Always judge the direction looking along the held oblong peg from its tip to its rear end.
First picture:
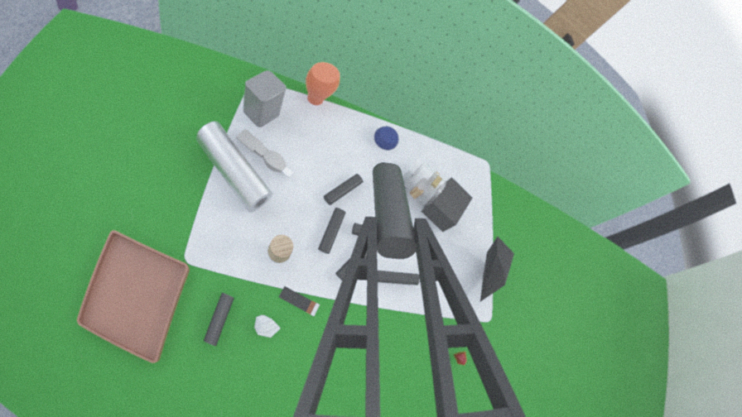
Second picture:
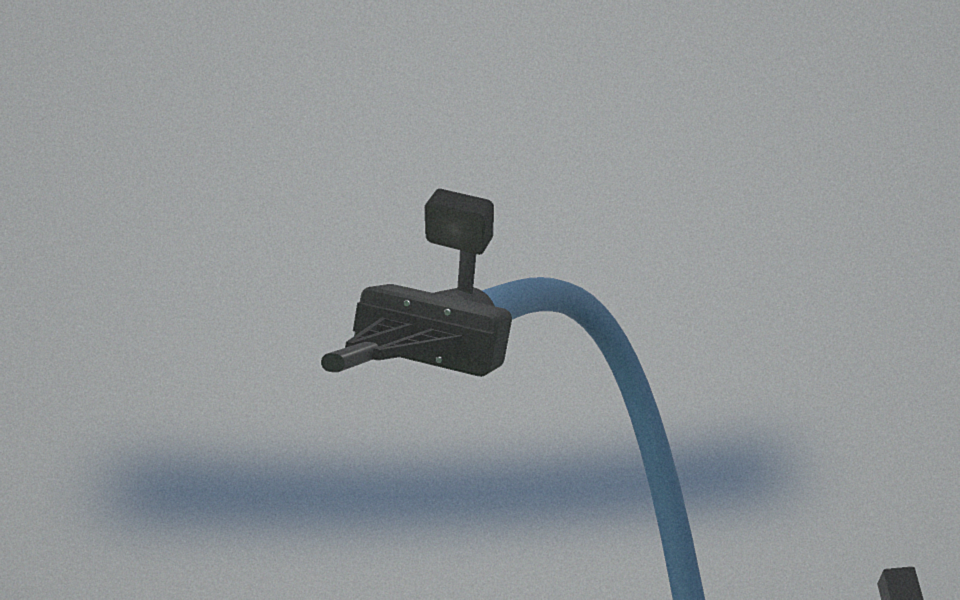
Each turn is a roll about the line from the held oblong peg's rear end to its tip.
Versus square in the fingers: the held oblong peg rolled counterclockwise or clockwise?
Counterclockwise
